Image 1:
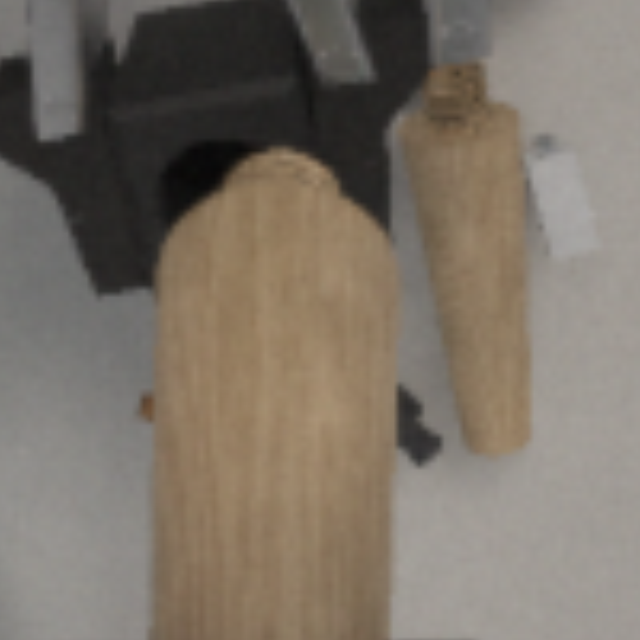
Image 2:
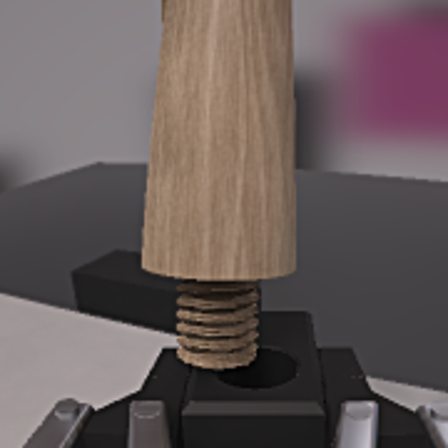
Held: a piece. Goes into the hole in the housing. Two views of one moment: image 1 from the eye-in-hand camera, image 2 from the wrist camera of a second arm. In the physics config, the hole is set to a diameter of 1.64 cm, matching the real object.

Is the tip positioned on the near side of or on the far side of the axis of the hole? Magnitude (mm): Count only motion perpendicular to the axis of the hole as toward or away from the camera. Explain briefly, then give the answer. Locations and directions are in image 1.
Image 1: tip at (280, 199), hole at (222, 199)
Image 2: tip at (217, 356), hole at (256, 364)
Let g be the gap along the axis, d the offset away from image 1's camera, and s the offset to the right in image 1
s ≈ 7.6 mm
In image 1 it looks -0.7 mm out along the axis: 0.4 g + 0.91 d - 0.04 s = -0.7
In image 2 it looks 1.8 mm out along the axis: 0.87 g + 0.48 d + 0.14 s = 1.8
Solving: g = 1.4 mm, d = -1.1 mm
Answer: near side, 1.1 mm
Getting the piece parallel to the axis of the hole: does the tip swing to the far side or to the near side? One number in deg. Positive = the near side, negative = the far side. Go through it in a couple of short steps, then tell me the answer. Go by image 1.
Tip at (280, 199)
50 mm back along its center line: (273, 469)
If it were straight, that would be at (277, 400)
The difference has a component of 73.9 px to the far side
At about 8.28 px/mm, that's 73.9 / 8.28 = 8.9 mm
Its rear end leans asin(8.9 / 50) = 10° that way, so its tip points to the near side
Answer: -10
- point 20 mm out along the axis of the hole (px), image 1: (215, 266)
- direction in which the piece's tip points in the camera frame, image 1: [-0.01, -0.72, 0.70]
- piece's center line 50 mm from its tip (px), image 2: (224, 92)
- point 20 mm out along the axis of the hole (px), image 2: (254, 267)
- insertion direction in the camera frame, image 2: [0.00, 0.92, 0.39]
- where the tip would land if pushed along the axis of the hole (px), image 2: (217, 362)
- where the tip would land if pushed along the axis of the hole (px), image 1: (280, 195)
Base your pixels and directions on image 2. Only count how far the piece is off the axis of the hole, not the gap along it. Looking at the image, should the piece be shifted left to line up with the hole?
No
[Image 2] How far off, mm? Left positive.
7.5 mm
